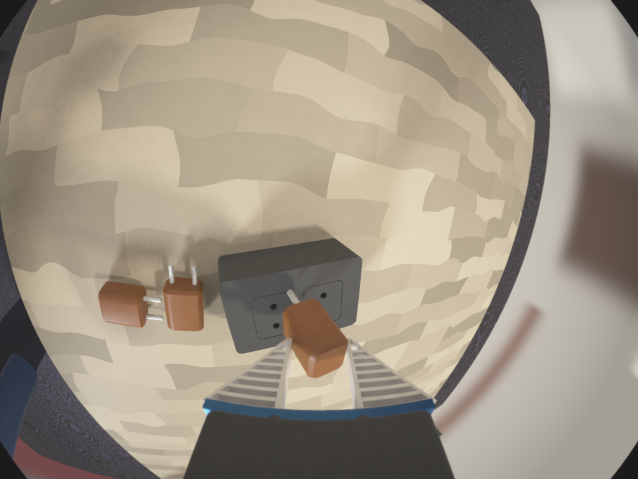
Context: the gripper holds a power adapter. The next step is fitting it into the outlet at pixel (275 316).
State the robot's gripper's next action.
Tilt the power adapter's back end 4 deg left and 10 deg closer to the camera, pivoting on its tip. Shift the power adapter 14.8 mm left and 11.6 mm farther from the camera. Then slide it straight in.
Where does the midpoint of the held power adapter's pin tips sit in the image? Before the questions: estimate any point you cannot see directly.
(289, 301)
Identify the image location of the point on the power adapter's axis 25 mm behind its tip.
(305, 325)
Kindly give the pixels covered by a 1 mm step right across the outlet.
1.3
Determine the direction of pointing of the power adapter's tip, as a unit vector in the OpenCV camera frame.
[-0.48, -0.46, 0.75]
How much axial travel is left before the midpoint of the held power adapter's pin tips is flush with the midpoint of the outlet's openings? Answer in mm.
4.2 mm
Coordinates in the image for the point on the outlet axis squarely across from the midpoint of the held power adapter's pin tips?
(276, 320)
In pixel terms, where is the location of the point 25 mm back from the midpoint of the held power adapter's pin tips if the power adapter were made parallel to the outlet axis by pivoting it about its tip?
(301, 322)
